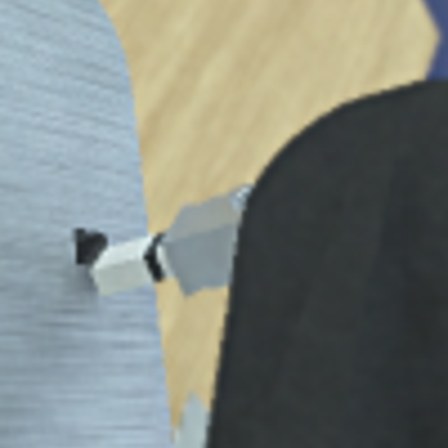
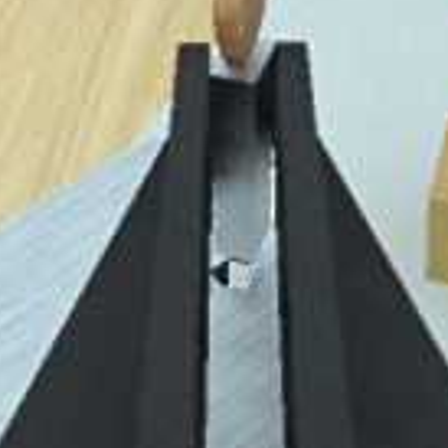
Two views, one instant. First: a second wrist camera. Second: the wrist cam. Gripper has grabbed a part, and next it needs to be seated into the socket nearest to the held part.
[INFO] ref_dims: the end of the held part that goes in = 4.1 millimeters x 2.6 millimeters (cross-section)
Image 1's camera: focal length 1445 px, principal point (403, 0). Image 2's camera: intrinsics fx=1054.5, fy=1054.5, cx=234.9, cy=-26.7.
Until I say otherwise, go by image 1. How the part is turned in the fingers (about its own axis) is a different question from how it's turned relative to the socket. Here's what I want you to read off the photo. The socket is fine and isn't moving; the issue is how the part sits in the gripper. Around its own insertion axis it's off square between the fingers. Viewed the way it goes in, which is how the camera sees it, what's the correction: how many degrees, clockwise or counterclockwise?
18 degrees counterclockwise
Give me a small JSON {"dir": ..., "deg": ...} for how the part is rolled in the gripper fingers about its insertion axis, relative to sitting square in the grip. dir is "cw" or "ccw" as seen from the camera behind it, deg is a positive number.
{"dir": "cw", "deg": 18}
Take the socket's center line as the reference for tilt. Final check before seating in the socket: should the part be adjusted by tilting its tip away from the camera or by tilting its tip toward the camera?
It should be adjusted by tilting its tip 9° away from the camera.
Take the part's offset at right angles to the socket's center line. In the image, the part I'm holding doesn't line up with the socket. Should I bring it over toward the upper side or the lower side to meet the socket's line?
upper
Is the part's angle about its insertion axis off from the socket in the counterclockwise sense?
Yes.
